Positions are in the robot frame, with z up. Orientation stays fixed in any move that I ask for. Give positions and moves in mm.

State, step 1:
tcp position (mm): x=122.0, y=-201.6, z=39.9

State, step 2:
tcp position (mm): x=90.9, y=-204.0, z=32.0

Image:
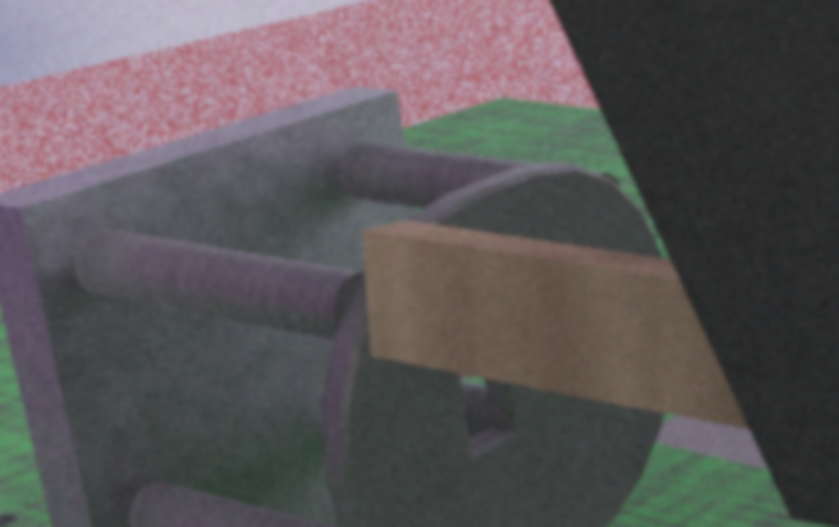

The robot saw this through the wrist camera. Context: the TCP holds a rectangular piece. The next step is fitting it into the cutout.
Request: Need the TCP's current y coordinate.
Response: -204.0
